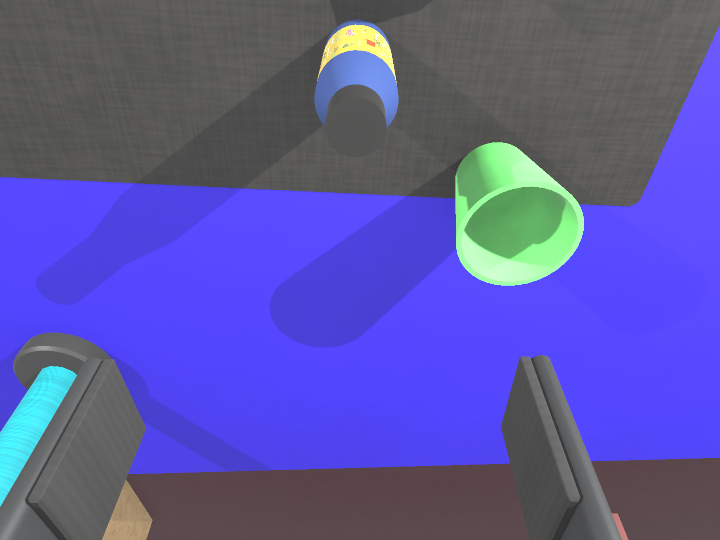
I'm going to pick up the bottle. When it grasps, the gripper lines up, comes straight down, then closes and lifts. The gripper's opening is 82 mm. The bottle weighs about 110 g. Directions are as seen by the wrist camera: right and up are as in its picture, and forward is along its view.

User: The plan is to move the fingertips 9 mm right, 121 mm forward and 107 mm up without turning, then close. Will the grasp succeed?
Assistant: Yes

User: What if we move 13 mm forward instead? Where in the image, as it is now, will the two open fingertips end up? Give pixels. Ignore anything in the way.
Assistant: (155, 381) and (493, 380)

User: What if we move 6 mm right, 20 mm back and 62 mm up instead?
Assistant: (111, 76) and (575, 70)

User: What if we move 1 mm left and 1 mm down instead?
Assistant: (127, 400) and (503, 398)

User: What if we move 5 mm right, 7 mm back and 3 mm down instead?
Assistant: (142, 418) and (543, 417)

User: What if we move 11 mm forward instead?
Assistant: (152, 383) and (495, 381)

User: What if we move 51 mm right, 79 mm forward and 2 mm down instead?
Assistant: (362, 348) and (580, 347)
